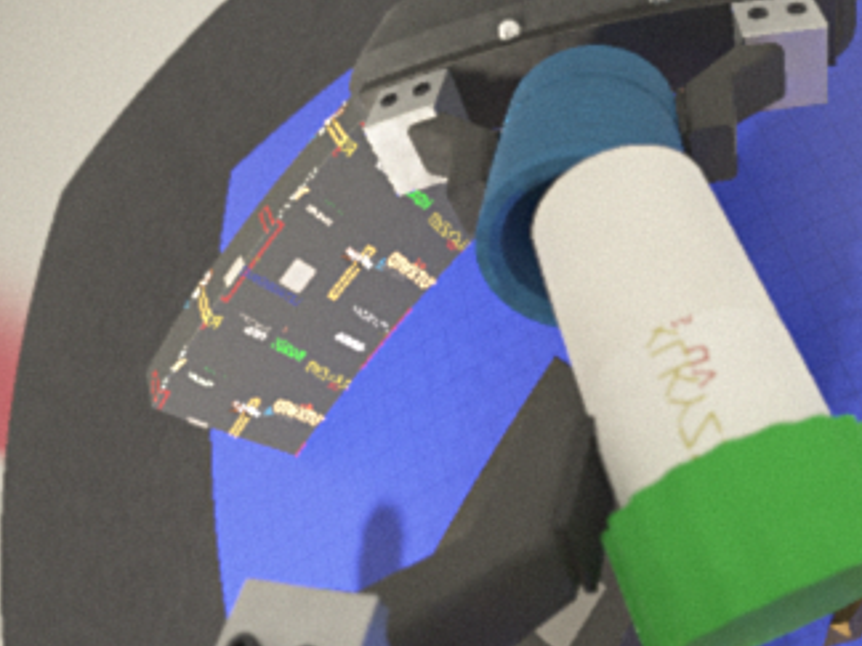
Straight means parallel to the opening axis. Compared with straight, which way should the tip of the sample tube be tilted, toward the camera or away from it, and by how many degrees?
Away from the camera, 8°
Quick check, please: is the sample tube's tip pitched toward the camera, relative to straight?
Yes
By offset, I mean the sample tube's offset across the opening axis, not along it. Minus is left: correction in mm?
-5.0 mm
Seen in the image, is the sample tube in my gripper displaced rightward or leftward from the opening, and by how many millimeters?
Rightward, 5.0 mm
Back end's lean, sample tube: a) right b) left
a
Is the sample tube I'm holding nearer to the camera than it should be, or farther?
It's nearer than it should be.
